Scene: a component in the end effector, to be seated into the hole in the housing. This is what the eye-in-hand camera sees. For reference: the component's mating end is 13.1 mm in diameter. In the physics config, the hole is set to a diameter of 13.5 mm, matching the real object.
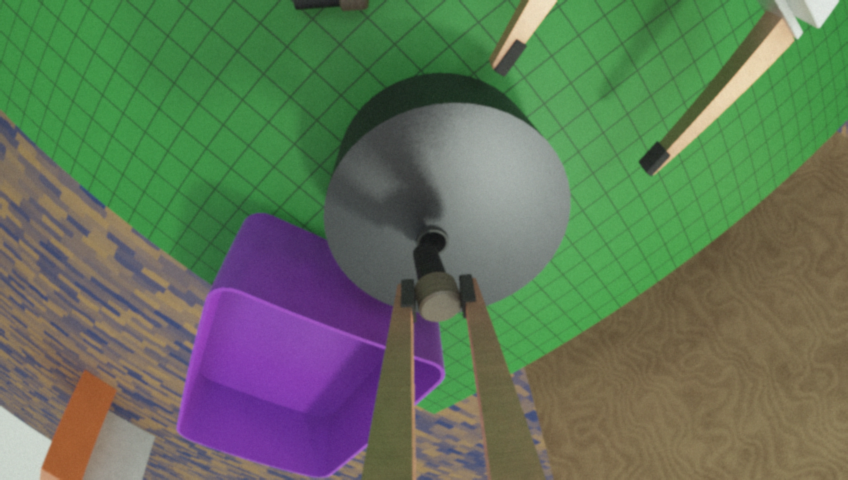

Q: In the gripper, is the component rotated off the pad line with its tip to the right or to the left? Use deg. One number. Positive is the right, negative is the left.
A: -9

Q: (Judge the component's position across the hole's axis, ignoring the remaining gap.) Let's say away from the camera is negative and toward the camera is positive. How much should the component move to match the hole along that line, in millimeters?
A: -2 mm

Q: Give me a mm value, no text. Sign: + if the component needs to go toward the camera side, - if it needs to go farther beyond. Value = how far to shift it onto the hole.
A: -2

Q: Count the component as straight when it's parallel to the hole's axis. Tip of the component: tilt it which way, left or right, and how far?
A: 7° to the right

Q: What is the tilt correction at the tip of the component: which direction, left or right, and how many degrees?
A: Right, 7°

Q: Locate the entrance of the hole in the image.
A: (432, 243)

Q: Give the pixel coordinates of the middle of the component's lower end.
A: (425, 252)

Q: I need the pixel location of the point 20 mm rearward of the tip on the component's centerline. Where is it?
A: (433, 281)

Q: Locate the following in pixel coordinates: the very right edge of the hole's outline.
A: (446, 241)

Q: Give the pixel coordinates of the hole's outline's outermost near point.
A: (431, 232)

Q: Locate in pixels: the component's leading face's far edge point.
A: (426, 261)

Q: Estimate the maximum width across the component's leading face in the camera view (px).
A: 25

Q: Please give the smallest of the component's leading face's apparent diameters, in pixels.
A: 19

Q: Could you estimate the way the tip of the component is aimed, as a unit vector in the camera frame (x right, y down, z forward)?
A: [-0.18, -0.61, 0.77]

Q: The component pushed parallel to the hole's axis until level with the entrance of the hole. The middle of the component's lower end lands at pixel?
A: (423, 241)
